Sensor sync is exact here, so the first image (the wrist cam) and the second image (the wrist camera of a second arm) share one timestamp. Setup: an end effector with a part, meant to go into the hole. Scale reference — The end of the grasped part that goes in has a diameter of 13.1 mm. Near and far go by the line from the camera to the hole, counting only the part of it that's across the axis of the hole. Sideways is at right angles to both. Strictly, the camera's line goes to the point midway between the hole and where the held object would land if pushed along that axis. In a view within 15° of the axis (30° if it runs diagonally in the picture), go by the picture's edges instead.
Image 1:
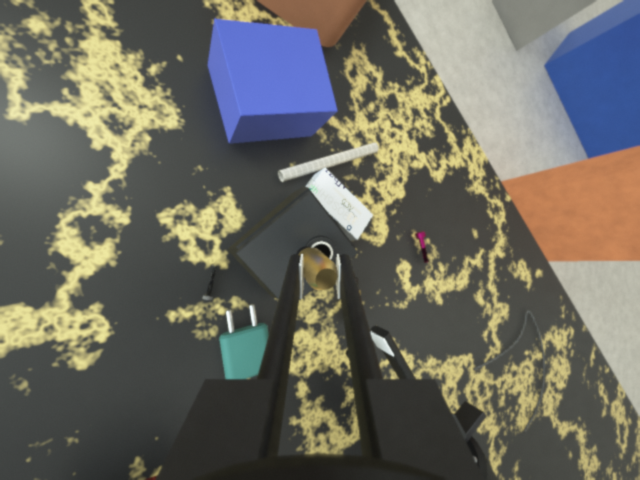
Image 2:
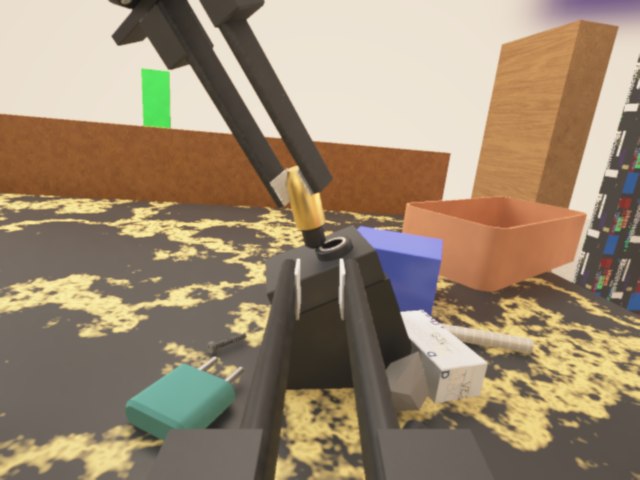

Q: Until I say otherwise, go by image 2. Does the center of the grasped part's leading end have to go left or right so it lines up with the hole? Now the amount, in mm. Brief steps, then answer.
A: Tip at (316, 245), hole at (332, 243)
Gap along the axis ≈ 0.8 mm
Pushed straight in, it lands at (316, 246)
Its miss has a component of 15.7 px left
Scale that way ≈ 1.72 px/mm
Offset = 15.7 / 1.72 = 9.1 mm
Answer: Right, 9.1 mm
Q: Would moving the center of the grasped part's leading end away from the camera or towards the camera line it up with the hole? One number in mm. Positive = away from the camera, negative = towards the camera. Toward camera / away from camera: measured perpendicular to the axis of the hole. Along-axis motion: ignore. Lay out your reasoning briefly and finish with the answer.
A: Image 2: tip at (316, 245), hole at (332, 243)
Image 1: tip at (304, 255), hole at (321, 253)
Let g be the gap along the axis, d the offset away from image 2's camera, and s the offset to the right in image 2
s ≈ -9.1 mm
In image 2 it looks 2.7 mm out along the axis: 0.94 g + 0.34 d + 0.01 s = 2.7
In image 1 it looks -3.6 mm out along the axis: 0.29 g - 0.94 d - 0.16 s = -3.6
Solving: g = 0.9 mm, d = 5.7 mm
Answer: -5.7
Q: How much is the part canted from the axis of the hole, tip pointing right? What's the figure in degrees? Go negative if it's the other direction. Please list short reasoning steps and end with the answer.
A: Tip at (316, 245)
30 mm back along its center line: (304, 197)
If it were straight, that would be at (297, 198)
The difference has a component of 6.7 px right
At about 1.78 px/mm, that's 6.7 / 1.78 = 3.8 mm
Its tail end leans asin(3.8 / 30) = 7° that way, so its tip points left
Answer: -7
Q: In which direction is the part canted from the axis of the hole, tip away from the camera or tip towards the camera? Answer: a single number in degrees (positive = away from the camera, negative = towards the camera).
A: +5
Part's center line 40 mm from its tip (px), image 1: (322, 274)
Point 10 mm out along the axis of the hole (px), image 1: (323, 257)
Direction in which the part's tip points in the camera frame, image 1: [-0.28, -0.20, 0.94]
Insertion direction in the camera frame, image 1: [-0.13, -0.21, 0.97]
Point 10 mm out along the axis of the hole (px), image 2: (326, 228)
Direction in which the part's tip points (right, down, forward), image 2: [0.21, 0.89, 0.40]
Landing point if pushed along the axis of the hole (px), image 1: (304, 255)
